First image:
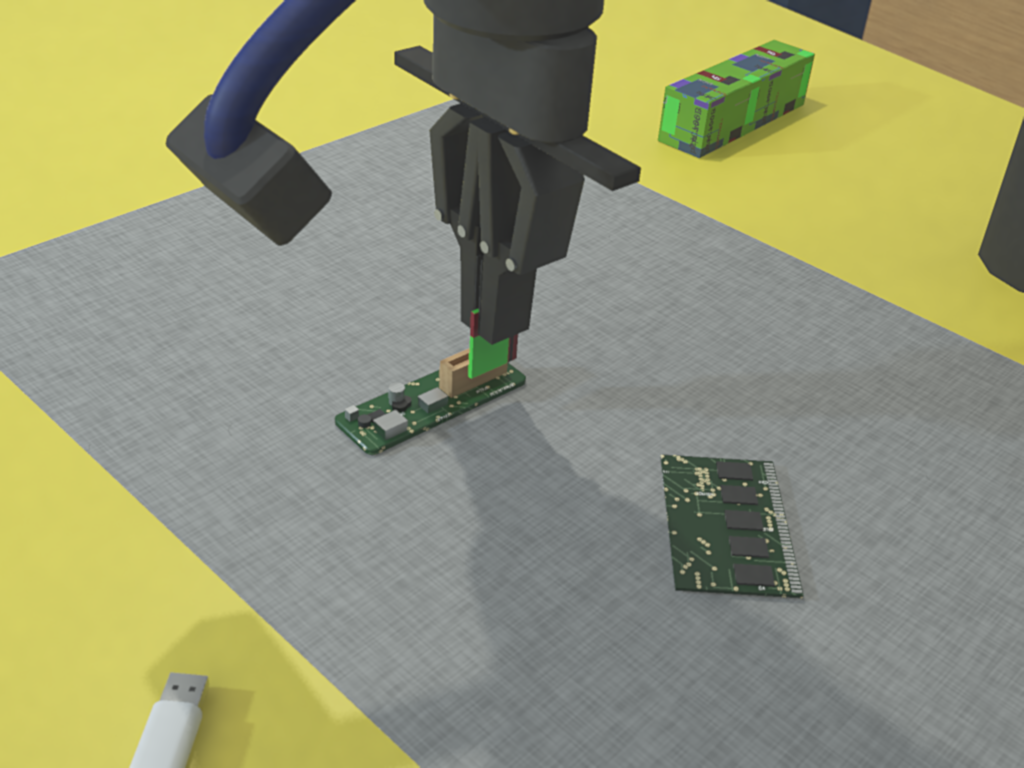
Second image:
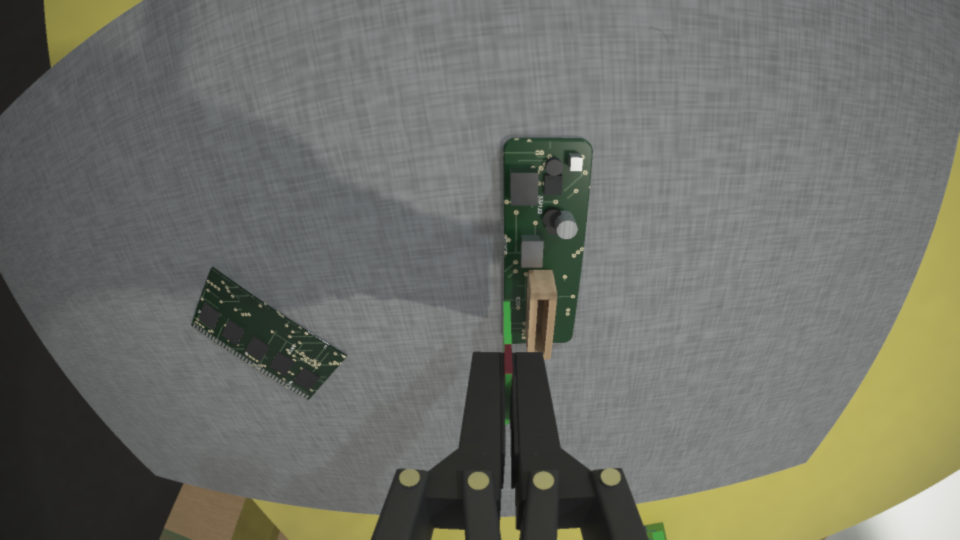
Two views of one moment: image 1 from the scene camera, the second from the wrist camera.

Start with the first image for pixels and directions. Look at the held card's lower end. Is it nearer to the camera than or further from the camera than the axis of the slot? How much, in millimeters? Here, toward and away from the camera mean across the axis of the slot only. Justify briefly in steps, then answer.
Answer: The first image: leading end at [492, 367], slot at [474, 353]
The second image: leading end at [506, 328], slot at [541, 328]
Let g be the gap along the axis, d the offset away from the first image's camera, and s the offset to the right in the first image
s ≈ 7.8 mm
In the first image it looks -5.5 mm out along the axis: 0.81 g + 0.58 d - 0.01 s = -5.5
In the second image it looks -12.1 mm across the axis (right is positive): 0.65 d - 0.76 s = -12.1
Solving: g = 0.1 mm, d = -9.5 mm
Answer: nearer, 9.5 mm
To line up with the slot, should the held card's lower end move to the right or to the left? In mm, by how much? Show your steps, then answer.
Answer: Leading end at [492, 367], slot at [474, 353]
Gap along the axis ≈ 0.2 mm
Pushed straight in, it lands at [492, 368]
Its miss has a component of 18.7 px to the right
Scale that way ≈ 2.4 px/mm
Offset = 18.7 / 2.4 = 7.8 mm
Answer: left, 7.8 mm
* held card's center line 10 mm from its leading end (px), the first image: [493, 348]
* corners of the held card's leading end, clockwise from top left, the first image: [468, 376], [513, 356], [516, 359], [471, 379]
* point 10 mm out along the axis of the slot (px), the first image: [475, 334]
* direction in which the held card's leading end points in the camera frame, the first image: [-0.06, 0.79, 0.60]
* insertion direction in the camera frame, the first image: [-0.06, 0.79, 0.60]
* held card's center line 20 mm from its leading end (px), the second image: [506, 371]
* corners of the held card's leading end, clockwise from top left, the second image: [503, 301], [509, 301], [508, 353], [502, 353]
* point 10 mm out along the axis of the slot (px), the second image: [543, 348]
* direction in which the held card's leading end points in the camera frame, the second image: [0.03, -0.55, 0.83]
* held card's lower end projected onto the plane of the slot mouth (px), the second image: [506, 328]
